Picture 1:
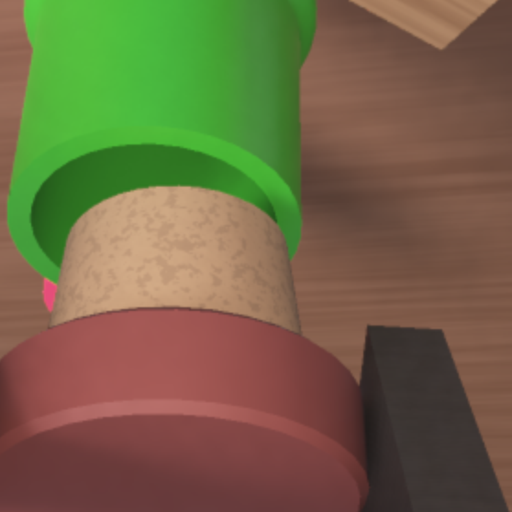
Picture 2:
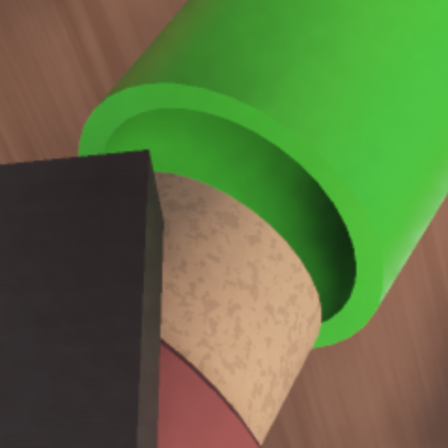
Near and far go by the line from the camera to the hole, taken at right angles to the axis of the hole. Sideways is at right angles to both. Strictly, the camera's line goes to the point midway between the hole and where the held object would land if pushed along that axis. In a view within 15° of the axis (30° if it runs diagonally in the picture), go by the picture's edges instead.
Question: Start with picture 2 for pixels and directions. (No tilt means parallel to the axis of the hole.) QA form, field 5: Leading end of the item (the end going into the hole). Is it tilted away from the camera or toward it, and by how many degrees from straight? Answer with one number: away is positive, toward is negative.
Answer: -3°
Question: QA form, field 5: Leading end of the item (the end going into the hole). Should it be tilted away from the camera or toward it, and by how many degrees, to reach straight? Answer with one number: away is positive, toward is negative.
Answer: 3°
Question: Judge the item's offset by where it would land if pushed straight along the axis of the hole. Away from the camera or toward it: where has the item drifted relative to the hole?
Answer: Away from it
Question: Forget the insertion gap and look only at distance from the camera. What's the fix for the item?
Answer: Move it toward the camera.
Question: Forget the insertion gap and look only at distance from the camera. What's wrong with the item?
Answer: Too far from the camera.
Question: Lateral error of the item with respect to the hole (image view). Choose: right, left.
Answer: Right
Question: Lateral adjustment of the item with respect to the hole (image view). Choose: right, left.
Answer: Left
